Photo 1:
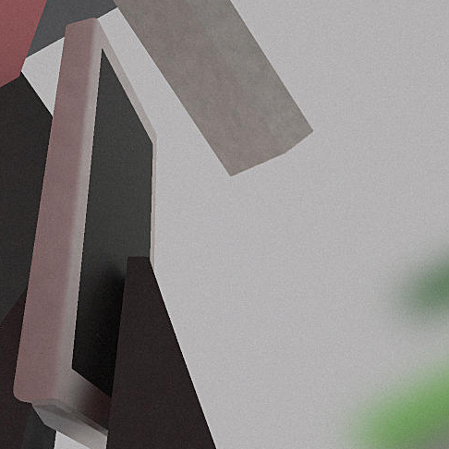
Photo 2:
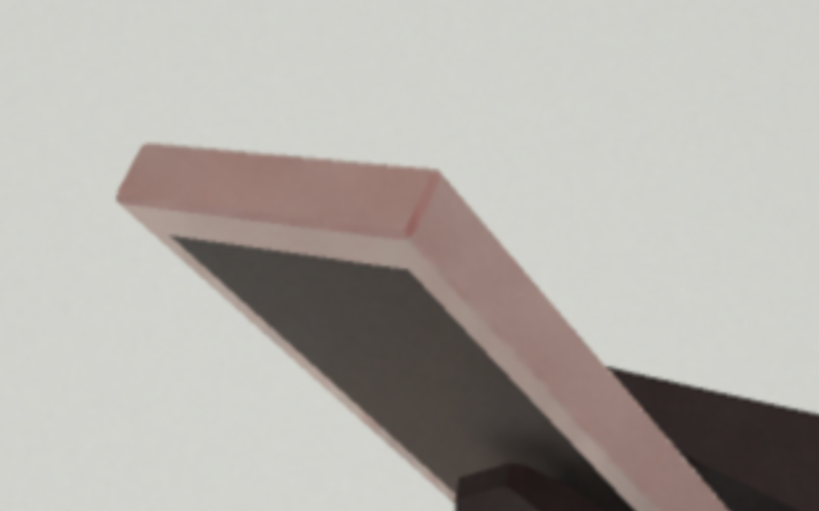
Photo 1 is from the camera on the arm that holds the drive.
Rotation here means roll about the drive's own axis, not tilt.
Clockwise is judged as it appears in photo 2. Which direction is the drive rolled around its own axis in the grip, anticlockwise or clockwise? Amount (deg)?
18° clockwise
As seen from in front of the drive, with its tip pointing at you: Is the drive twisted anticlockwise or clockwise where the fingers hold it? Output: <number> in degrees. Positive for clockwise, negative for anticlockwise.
18
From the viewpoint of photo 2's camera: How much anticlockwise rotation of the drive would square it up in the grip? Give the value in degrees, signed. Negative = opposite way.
18
